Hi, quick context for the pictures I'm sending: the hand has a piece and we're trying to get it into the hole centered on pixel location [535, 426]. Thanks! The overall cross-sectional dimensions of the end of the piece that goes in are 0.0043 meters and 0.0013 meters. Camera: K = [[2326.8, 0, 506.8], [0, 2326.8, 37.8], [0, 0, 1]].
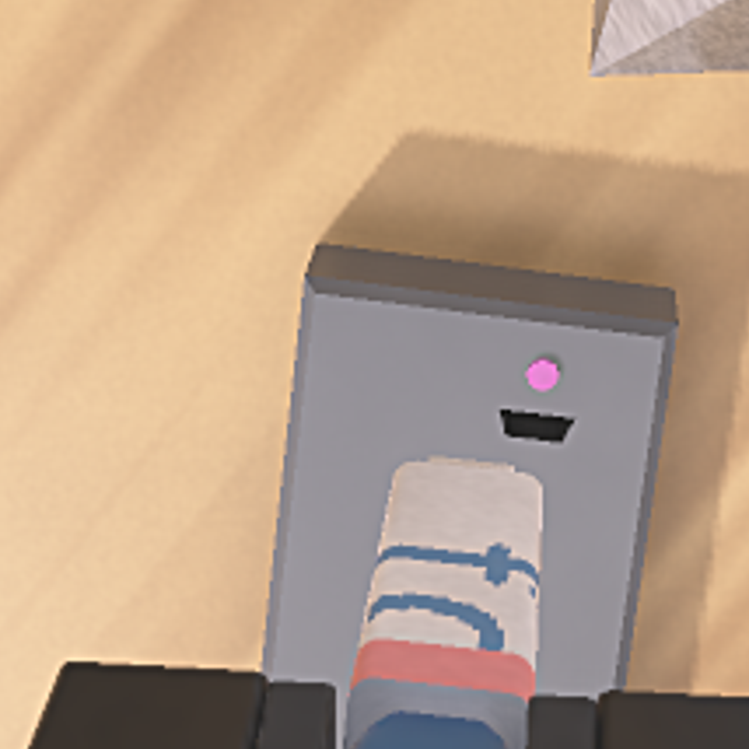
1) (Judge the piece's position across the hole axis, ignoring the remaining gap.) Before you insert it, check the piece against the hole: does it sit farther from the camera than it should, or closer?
Closer
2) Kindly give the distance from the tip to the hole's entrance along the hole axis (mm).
34.4 mm
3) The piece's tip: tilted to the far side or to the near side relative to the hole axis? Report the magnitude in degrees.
0°
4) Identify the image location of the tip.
(470, 472)
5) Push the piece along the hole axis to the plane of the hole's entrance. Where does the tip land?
(495, 265)
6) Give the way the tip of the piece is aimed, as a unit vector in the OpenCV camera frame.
[0.03, -0.20, 0.98]
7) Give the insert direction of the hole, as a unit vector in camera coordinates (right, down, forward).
[0.03, -0.21, 0.98]
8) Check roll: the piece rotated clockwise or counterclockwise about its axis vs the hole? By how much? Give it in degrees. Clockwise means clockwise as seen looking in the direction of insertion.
Counterclockwise, 1°
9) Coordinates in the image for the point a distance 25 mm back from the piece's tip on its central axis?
(440, 714)
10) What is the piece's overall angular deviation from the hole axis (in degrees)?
0°
